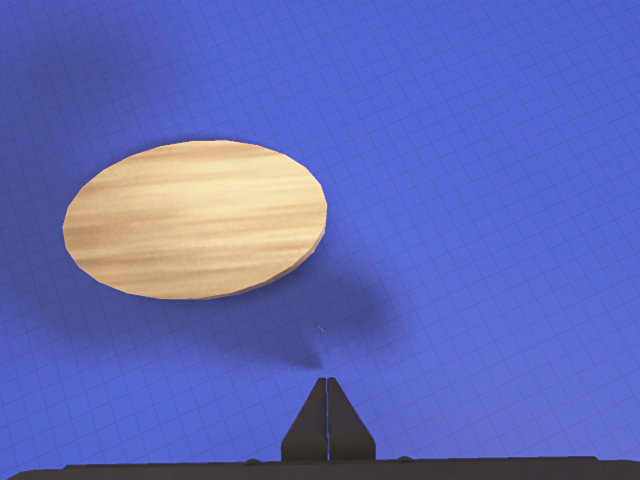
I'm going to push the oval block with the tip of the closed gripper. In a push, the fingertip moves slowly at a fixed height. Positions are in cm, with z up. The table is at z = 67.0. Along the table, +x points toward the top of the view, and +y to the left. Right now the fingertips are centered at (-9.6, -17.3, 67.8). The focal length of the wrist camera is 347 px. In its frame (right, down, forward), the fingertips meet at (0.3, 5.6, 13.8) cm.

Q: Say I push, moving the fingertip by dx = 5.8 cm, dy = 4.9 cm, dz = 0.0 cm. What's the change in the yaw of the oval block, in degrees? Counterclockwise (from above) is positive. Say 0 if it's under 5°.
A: 0

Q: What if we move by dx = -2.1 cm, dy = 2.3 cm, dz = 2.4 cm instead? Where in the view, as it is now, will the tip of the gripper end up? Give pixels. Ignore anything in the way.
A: (254, 465)

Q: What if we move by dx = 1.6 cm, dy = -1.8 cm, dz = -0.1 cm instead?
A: (370, 338)
